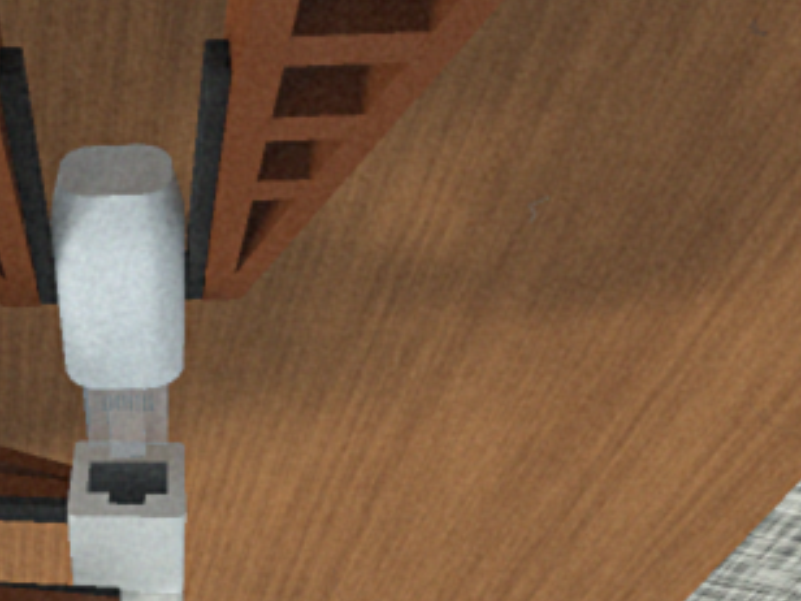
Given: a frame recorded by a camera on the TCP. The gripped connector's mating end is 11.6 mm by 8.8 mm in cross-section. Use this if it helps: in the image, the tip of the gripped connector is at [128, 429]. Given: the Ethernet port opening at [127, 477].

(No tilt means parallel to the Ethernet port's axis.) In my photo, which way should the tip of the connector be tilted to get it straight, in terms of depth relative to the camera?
Toward the camera
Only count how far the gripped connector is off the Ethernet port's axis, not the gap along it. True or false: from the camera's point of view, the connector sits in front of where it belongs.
False
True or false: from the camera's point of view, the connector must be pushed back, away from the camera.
False
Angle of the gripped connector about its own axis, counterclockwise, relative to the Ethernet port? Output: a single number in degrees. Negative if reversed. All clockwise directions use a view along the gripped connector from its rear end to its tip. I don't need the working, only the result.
2
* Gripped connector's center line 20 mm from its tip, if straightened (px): [125, 316]
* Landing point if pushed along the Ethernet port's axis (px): [129, 460]
